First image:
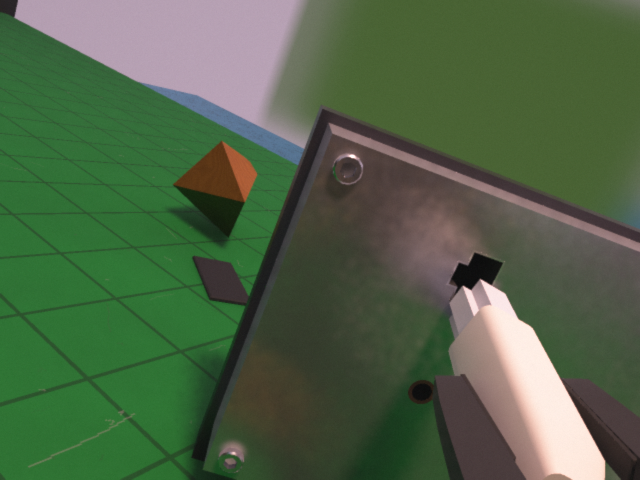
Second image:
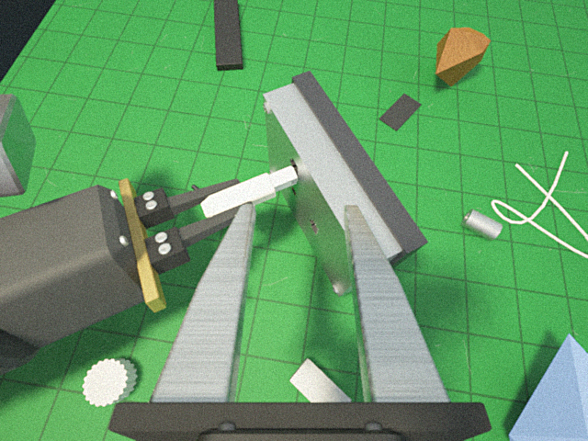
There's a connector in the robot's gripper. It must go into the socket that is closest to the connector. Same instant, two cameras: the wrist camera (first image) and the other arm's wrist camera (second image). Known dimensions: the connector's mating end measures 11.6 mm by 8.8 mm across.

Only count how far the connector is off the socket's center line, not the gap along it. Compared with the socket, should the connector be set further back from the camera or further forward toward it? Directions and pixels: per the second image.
Further forward
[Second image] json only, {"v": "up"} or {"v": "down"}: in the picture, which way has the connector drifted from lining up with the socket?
{"v": "down"}
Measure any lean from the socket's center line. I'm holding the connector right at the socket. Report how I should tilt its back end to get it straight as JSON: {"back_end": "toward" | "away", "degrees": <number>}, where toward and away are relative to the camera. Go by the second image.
{"back_end": "toward", "degrees": 6}
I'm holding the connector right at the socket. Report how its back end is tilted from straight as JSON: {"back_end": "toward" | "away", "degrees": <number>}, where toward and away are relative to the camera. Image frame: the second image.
{"back_end": "away", "degrees": 6}
